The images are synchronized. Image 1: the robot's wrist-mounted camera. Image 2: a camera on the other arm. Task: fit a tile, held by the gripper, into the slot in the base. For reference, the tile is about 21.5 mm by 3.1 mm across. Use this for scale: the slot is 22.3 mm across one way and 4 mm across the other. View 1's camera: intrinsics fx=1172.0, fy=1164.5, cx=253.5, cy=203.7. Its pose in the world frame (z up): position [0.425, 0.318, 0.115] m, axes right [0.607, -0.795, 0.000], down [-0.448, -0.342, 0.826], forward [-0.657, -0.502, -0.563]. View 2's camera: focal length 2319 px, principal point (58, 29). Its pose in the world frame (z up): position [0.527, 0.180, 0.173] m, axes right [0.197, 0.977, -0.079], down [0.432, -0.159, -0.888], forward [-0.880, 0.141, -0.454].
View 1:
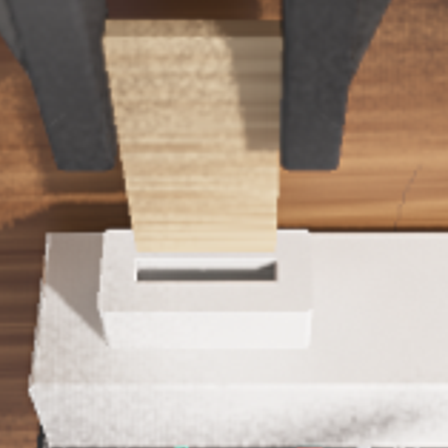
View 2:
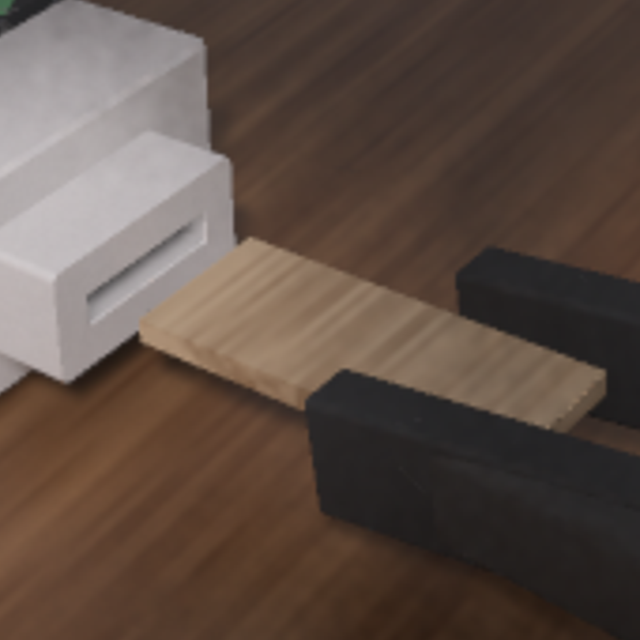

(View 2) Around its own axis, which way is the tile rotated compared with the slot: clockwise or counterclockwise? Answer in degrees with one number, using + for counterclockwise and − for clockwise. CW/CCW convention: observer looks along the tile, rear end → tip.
0.0

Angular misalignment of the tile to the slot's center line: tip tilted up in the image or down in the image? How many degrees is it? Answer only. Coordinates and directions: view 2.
0.0°

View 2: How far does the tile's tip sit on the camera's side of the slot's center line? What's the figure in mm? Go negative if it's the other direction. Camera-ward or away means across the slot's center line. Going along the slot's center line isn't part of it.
0.2

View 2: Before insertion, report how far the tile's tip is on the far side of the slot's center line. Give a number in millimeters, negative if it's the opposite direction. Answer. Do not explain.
-0.2

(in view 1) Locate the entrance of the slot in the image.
(206, 269)

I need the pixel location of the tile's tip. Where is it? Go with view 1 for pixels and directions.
(206, 245)

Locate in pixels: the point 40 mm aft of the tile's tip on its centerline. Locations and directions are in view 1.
(195, 77)

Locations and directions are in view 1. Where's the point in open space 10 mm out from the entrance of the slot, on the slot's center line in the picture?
(204, 236)

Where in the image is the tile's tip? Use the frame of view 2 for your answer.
(195, 287)

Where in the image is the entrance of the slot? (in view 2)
(148, 267)

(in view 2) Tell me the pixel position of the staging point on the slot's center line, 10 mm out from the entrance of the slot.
(213, 293)

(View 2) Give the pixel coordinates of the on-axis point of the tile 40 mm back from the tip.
(482, 402)

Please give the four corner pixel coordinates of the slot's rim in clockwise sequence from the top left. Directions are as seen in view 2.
(88, 296), (204, 213), (205, 240), (90, 323)

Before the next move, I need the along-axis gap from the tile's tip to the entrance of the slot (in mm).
7.4 mm

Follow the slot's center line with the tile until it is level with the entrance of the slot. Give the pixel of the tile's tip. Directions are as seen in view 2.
(147, 268)

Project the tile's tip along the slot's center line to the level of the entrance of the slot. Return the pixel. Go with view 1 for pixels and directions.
(208, 269)
